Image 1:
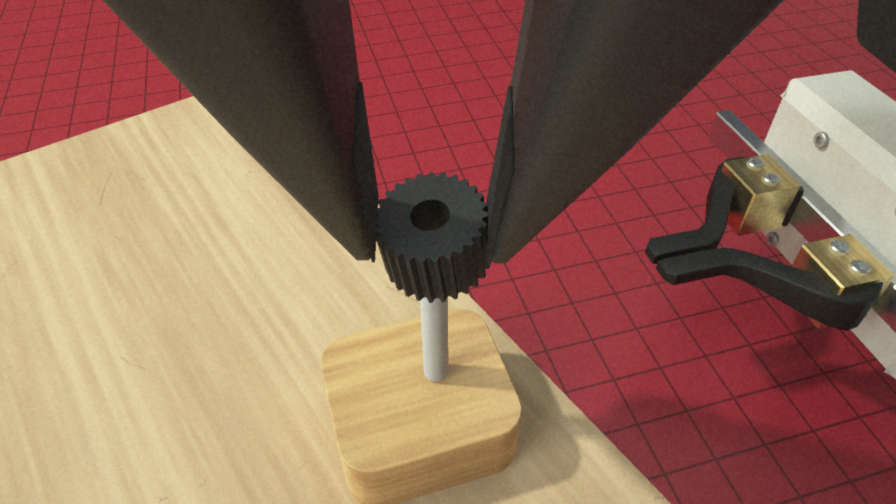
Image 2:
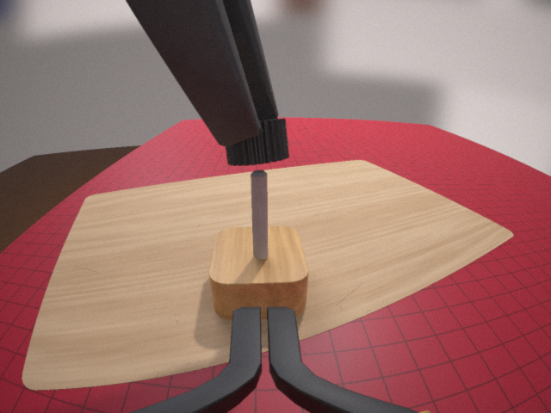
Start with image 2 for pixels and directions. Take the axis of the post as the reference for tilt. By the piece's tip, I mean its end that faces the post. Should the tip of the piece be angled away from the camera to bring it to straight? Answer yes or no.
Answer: yes

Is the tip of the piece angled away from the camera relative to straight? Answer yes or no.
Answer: no

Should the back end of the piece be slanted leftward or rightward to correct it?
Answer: It should be slanted rightward.

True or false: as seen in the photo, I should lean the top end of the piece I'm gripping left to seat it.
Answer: False

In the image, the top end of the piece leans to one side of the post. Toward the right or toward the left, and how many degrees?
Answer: Toward the left, 6°

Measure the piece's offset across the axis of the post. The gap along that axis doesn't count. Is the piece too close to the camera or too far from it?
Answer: Too close
